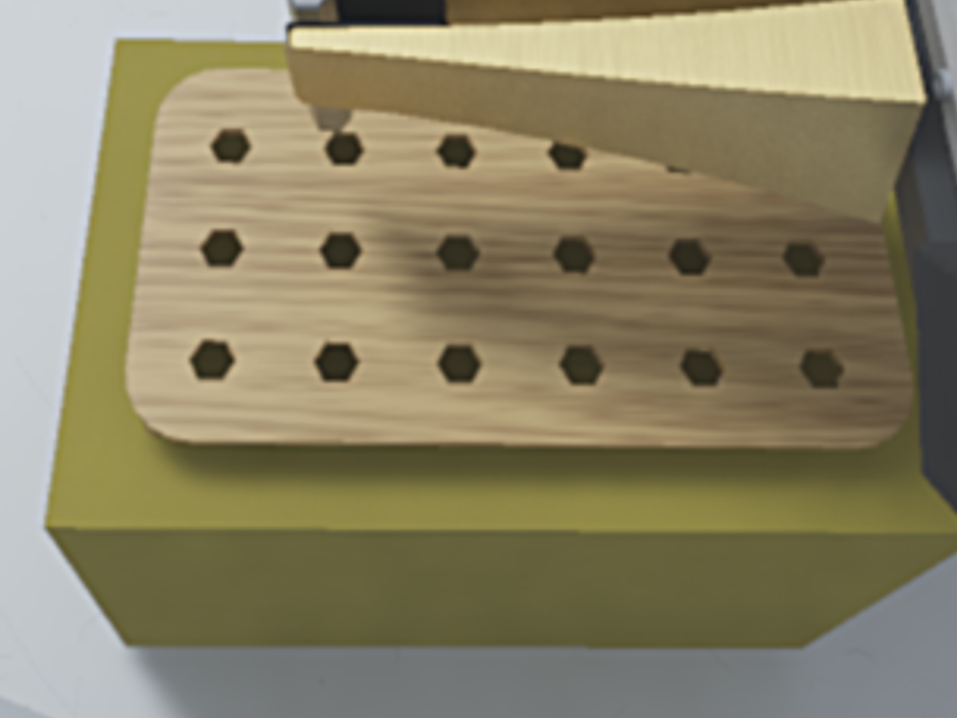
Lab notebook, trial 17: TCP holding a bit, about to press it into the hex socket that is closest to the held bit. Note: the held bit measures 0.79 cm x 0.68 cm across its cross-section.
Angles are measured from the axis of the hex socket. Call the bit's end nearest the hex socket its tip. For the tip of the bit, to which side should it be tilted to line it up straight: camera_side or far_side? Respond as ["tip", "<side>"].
["tip", "far_side"]
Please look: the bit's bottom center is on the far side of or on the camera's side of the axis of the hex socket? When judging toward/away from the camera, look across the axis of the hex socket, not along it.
camera's side
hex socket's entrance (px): [344, 148]
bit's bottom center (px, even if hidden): [332, 117]
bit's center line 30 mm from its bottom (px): [313, 18]
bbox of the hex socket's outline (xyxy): [323, 131, 365, 166]
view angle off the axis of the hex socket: 26°
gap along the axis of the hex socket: 23.4 mm
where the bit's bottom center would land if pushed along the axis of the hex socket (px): [332, 173]
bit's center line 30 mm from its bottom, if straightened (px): [332, 32]
